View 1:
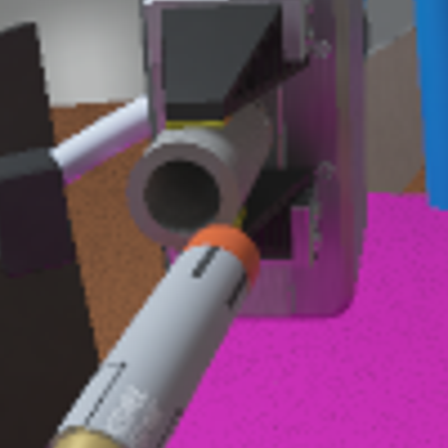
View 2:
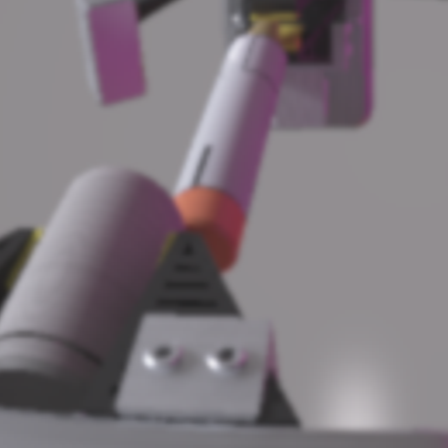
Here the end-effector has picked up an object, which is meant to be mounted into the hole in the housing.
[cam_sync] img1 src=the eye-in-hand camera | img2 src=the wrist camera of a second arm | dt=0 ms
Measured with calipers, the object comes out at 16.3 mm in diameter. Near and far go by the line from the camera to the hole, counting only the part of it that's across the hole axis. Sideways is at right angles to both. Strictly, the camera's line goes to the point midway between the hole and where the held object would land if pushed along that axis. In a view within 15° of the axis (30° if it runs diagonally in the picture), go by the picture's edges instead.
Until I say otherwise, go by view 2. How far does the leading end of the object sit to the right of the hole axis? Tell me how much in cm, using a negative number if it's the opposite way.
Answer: 1.59
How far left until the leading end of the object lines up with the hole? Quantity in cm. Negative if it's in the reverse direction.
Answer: 1.59
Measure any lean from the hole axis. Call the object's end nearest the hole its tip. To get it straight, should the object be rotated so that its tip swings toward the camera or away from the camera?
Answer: Toward the camera
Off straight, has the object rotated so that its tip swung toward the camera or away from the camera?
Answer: Away from the camera
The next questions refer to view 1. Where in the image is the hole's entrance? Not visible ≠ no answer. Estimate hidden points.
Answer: (182, 197)
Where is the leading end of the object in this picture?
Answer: (224, 259)
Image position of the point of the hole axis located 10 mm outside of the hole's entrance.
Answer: (170, 214)
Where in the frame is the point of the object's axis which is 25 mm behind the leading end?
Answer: (189, 314)
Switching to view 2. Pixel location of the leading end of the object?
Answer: (198, 251)
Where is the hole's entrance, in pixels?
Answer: (123, 220)
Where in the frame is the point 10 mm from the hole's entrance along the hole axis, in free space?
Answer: (136, 191)
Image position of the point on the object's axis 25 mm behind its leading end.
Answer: (221, 173)
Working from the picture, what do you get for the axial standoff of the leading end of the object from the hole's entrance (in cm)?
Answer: 0.14
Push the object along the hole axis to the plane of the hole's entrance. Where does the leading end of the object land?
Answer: (196, 255)
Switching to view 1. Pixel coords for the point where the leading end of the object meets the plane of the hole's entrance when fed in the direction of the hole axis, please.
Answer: (226, 256)
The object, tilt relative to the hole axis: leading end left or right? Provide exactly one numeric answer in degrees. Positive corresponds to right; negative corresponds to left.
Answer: 3.6
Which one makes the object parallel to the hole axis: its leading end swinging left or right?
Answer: left
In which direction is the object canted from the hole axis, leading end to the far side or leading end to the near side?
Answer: near side
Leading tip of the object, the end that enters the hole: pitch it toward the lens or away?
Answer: Away
